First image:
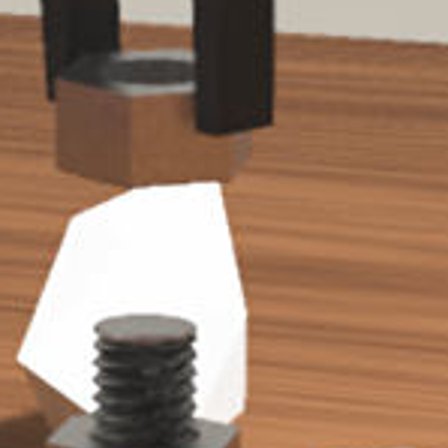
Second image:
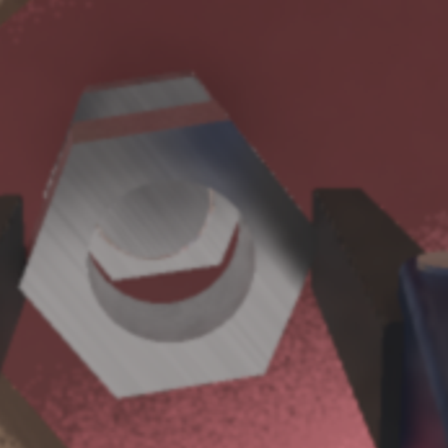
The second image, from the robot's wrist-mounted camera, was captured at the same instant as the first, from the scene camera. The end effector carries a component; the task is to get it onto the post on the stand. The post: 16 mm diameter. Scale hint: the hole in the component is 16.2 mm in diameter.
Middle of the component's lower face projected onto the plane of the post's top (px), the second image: (162, 195)
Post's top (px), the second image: (151, 199)
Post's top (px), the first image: (144, 323)
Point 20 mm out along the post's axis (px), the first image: (145, 187)
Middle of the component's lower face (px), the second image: (162, 230)
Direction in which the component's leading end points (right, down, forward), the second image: [-0.07, -0.31, 0.95]
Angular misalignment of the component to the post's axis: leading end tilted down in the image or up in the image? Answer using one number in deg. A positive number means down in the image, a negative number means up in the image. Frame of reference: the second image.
-3
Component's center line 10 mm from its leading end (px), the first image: (155, 96)
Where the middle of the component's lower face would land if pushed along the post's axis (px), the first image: (153, 325)
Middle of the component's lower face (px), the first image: (154, 163)
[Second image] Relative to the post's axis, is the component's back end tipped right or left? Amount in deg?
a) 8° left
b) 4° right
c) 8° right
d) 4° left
b
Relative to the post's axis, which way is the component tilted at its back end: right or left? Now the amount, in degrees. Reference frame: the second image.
Right, 4°
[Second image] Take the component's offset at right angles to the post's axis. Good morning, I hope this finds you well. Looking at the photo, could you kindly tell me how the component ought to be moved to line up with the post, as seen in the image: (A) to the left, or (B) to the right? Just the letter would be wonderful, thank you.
A
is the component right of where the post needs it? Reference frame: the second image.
yes
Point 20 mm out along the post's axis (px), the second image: (149, 229)
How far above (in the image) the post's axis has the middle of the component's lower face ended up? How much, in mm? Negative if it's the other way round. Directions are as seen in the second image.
+0.5
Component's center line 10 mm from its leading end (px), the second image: (169, 253)
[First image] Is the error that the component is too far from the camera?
No
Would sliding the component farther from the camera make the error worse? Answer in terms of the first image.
No
